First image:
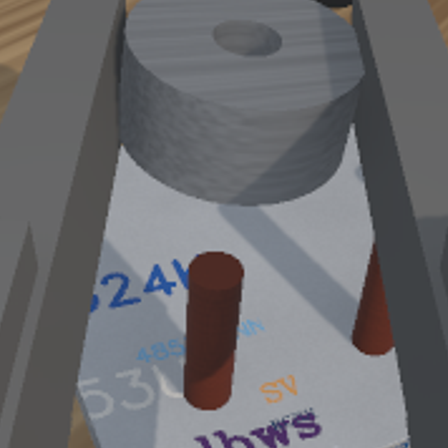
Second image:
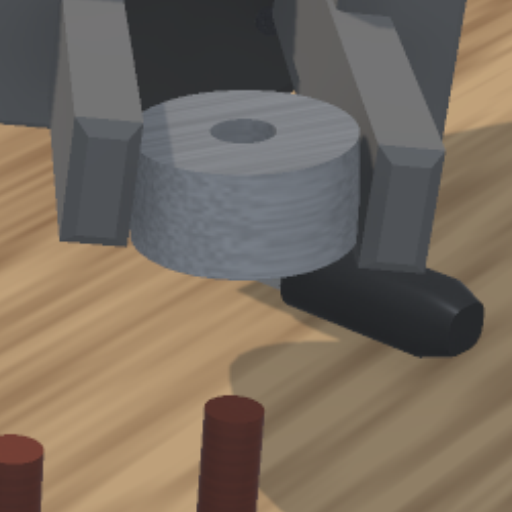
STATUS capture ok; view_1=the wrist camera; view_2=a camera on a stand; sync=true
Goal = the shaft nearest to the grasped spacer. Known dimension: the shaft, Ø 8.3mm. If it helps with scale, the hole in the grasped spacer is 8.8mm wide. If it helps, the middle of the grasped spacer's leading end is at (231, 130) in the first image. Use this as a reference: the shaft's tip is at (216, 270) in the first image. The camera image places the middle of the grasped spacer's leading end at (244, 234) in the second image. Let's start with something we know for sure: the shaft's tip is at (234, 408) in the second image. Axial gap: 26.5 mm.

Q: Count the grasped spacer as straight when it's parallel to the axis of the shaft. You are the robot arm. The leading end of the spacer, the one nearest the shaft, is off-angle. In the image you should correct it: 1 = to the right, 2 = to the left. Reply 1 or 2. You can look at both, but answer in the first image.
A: 1

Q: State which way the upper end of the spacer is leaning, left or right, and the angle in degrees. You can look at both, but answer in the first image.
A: Right, 4 degrees

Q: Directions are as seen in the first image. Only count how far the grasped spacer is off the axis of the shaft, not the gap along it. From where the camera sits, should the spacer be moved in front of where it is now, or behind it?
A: in front

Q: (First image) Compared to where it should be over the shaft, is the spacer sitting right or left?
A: right

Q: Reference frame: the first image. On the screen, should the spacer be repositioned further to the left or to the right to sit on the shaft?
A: It should be repositioned further to the left.

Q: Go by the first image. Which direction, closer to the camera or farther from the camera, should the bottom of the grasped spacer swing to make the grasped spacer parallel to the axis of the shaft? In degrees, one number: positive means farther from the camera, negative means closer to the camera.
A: 0
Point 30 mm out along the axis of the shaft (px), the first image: (227, 113)
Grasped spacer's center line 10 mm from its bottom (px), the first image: (242, 69)
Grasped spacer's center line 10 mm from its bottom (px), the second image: (243, 164)
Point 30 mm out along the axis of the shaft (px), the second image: (250, 207)
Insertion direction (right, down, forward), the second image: [-0.06, 0.93, 0.36]
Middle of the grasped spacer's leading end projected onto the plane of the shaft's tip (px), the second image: (230, 411)
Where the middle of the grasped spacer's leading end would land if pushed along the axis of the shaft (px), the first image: (220, 266)
